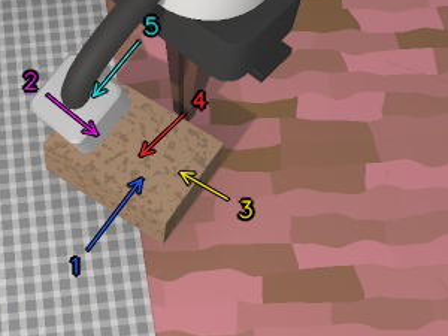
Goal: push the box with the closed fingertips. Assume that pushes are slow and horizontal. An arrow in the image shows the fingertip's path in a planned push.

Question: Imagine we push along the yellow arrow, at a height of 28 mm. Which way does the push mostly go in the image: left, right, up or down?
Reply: left

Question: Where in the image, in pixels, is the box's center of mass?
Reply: (132, 156)

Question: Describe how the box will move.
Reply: It slides along with almost no turn.
